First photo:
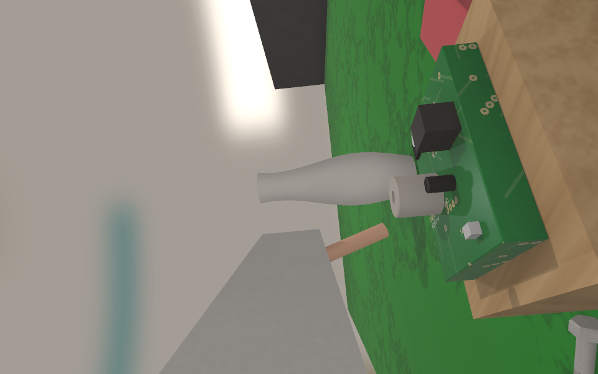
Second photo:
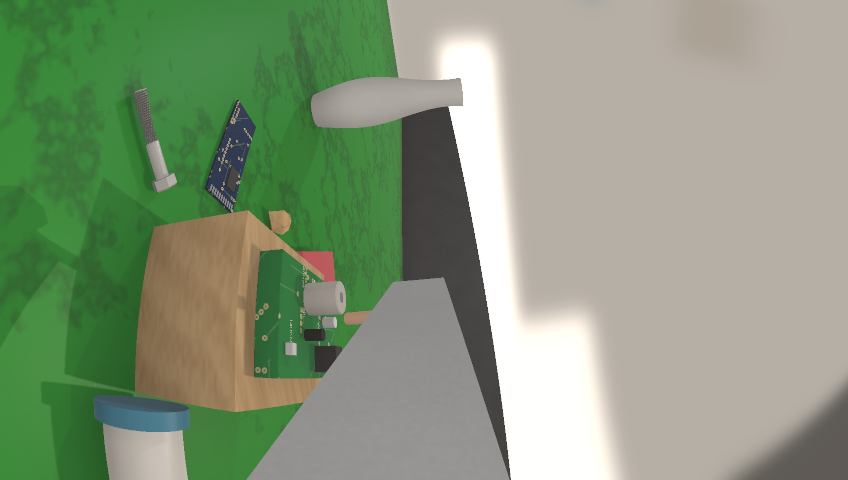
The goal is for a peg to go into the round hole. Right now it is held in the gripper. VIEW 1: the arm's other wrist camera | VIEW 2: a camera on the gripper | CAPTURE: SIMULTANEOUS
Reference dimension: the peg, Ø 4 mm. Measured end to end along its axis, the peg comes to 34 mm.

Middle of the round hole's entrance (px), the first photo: [393, 197]
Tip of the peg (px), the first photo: [384, 229]
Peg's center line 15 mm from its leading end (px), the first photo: [333, 251]
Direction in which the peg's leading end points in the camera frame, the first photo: [0.92, -0.37, 0.13]
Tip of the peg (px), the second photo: [347, 318]
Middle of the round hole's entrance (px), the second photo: [341, 297]
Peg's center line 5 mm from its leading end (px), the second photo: [359, 317]
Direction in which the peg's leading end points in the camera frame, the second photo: [-0.92, 0.18, 0.35]
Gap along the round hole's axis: 6.3 mm
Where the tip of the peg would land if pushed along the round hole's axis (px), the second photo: [329, 319]
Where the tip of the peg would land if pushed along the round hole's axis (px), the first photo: [408, 227]
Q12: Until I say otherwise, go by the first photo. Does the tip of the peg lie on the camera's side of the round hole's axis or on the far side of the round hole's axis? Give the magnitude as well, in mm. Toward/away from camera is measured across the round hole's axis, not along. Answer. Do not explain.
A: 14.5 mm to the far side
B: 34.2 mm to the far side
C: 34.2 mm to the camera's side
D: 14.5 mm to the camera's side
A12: D
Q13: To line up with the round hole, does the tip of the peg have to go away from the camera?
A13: Yes
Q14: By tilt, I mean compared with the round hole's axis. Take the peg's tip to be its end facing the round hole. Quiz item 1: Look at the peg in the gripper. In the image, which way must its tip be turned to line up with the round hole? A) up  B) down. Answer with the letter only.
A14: B
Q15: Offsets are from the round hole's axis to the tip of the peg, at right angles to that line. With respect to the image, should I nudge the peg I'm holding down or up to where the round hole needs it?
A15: up
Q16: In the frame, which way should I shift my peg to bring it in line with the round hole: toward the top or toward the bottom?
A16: top
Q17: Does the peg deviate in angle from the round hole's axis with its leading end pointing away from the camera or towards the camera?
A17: Away
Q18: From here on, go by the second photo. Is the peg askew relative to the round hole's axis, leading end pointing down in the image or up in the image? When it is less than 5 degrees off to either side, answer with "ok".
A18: ok
